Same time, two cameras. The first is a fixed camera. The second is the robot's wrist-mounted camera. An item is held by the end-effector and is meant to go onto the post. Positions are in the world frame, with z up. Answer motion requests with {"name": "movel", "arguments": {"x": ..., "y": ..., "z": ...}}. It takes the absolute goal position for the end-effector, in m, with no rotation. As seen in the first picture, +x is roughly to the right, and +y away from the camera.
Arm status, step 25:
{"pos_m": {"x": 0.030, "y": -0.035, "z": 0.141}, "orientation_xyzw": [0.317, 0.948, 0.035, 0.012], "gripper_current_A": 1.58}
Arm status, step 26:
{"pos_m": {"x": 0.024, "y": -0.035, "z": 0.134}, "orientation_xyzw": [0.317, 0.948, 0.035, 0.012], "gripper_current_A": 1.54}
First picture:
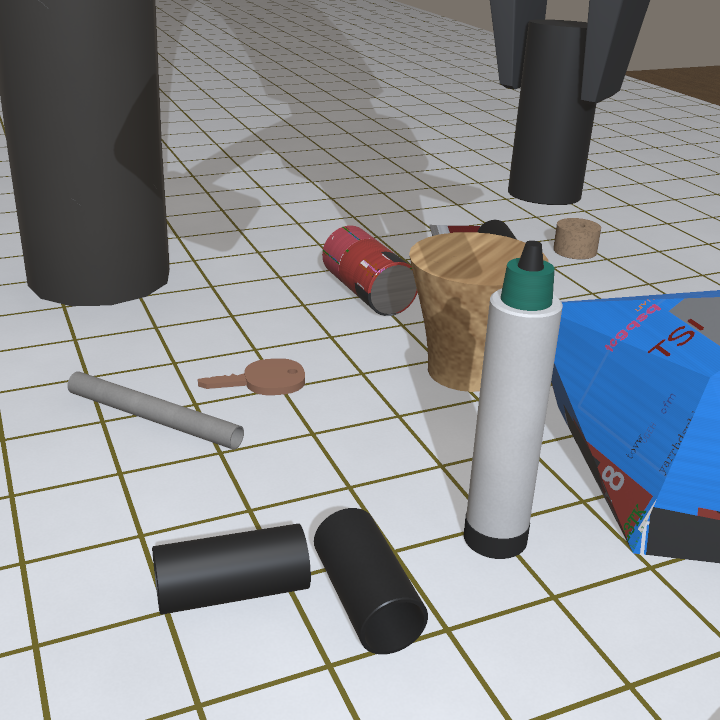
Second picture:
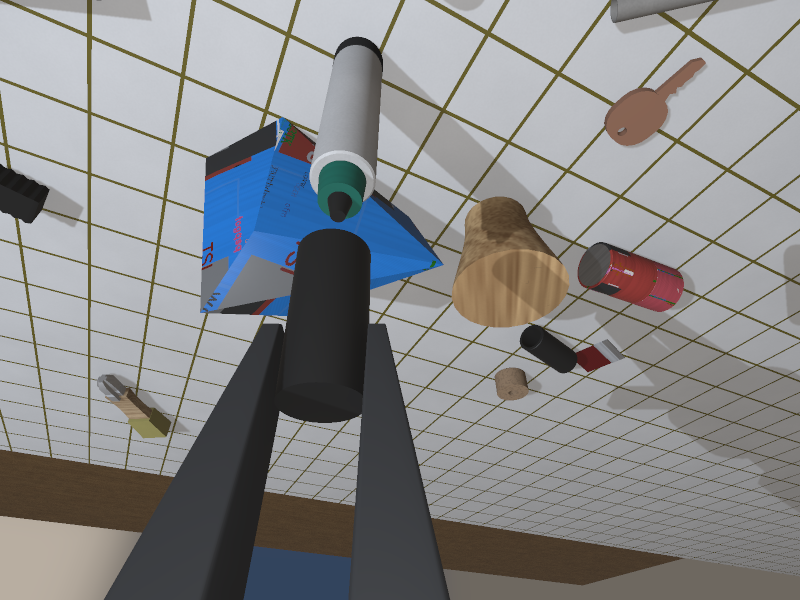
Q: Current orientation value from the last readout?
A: [0.317, 0.948, 0.035, 0.012]
